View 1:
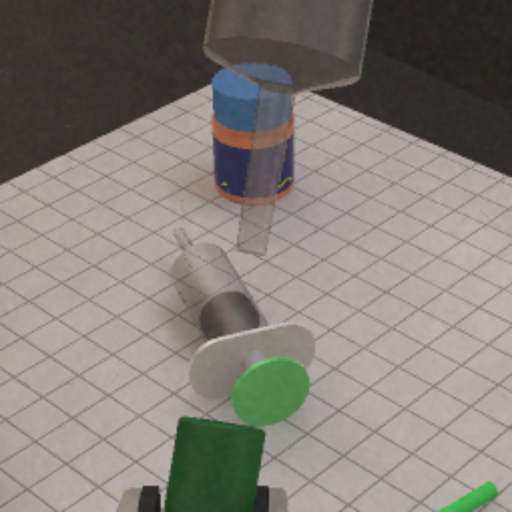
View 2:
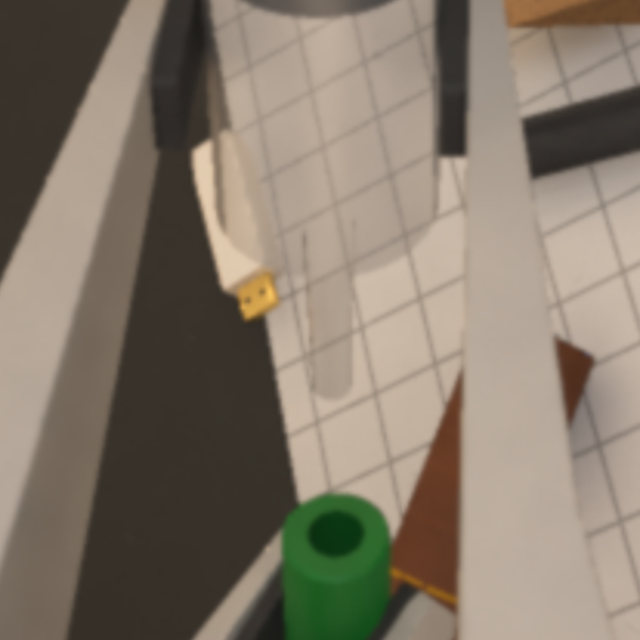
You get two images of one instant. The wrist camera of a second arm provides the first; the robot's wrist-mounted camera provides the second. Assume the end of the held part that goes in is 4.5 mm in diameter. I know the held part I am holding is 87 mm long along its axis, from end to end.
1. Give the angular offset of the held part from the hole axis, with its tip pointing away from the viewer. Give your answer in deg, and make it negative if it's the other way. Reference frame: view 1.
0
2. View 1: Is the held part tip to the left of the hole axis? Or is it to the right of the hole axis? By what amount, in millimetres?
0.0 mm
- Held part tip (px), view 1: (250, 252)
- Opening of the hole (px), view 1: (222, 423)
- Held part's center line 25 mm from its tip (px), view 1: (285, 45)
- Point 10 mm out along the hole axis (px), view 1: (236, 340)
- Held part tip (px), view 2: (332, 385)
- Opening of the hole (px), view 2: (335, 533)
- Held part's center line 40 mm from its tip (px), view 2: (323, 38)
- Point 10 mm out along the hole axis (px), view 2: (334, 464)
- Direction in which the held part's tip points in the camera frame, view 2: [-0.02, 0.84, 0.54]
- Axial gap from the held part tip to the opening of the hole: 20.6 mm
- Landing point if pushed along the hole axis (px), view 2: (335, 533)
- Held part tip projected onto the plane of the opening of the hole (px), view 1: (222, 423)
